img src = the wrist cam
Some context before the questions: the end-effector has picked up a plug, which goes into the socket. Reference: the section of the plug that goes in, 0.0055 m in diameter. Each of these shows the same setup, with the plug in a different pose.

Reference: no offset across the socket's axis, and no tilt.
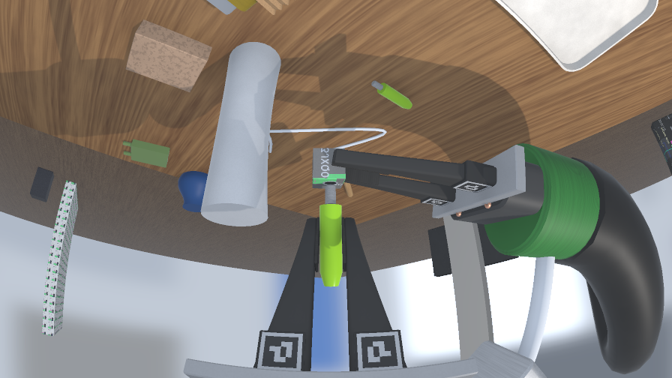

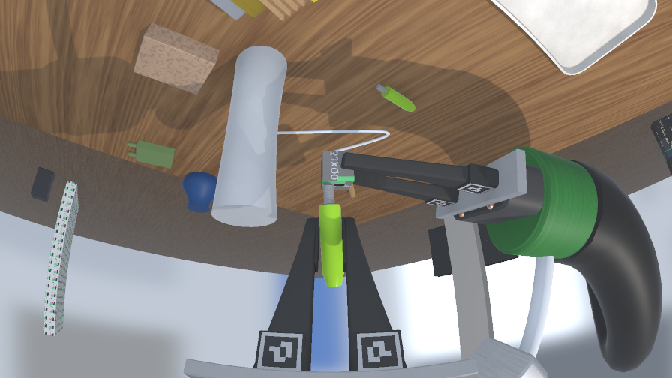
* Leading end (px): x=328, y=184

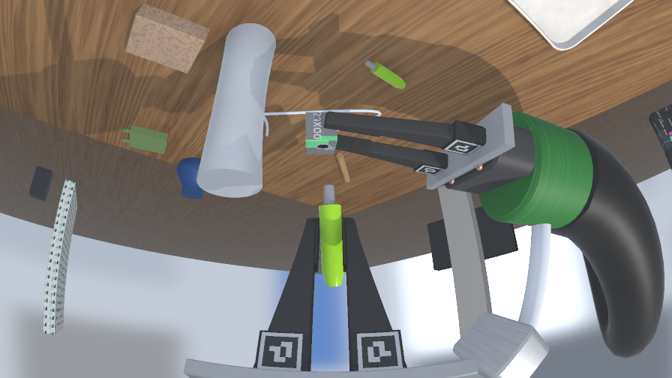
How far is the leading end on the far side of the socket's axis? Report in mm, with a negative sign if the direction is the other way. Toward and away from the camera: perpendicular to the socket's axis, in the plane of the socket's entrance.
1
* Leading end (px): x=328, y=184

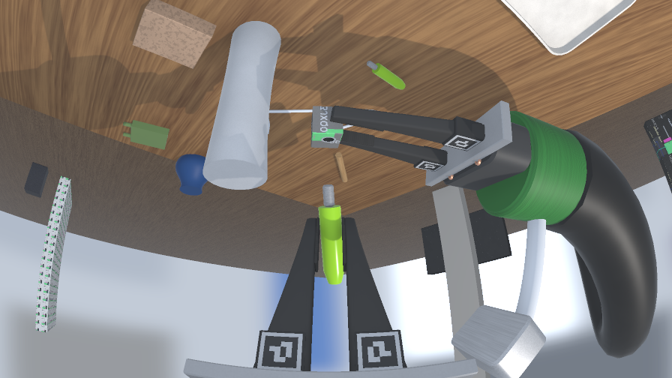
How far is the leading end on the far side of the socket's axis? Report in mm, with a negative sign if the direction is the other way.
-8
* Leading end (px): x=327, y=184
